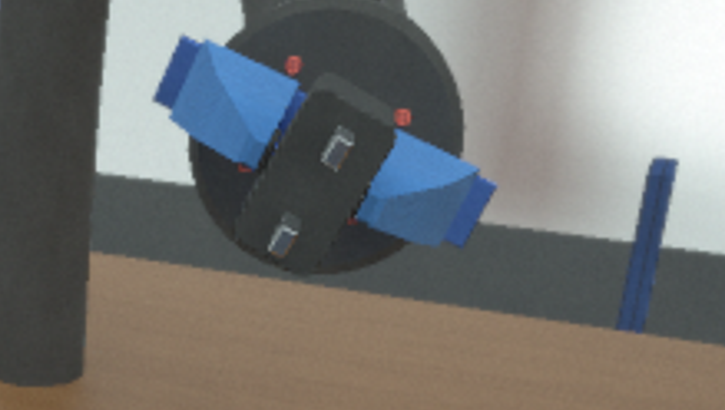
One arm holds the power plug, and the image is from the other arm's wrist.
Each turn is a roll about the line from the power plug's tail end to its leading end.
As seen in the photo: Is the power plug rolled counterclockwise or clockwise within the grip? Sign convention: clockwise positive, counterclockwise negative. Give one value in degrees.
+5

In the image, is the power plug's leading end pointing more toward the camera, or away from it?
Toward

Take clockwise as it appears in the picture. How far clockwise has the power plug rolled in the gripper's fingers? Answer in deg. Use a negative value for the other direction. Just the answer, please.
+5
